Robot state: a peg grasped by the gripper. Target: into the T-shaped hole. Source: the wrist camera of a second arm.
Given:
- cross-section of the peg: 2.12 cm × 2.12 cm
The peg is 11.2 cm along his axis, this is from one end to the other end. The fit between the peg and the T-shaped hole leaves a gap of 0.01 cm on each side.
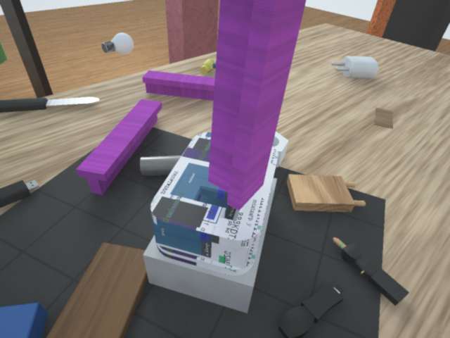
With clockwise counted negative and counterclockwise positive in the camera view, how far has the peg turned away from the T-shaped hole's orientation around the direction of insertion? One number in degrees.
-19°
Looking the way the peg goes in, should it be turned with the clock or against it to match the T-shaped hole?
Against it
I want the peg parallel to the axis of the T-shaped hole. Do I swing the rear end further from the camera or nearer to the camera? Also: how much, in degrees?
Nearer, 1°
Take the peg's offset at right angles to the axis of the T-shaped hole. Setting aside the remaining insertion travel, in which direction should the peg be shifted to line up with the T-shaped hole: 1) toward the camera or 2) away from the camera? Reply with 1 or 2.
2
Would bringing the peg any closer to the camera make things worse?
Yes
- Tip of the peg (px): (232, 186)
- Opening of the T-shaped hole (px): (220, 198)
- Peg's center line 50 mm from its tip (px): (246, 80)
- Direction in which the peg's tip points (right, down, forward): [-0.08, 0.76, 0.64]
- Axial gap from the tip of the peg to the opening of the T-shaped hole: 10 mm
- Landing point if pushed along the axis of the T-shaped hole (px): (230, 201)
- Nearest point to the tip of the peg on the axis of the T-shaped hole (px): (221, 183)
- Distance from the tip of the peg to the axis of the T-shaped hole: 5 mm
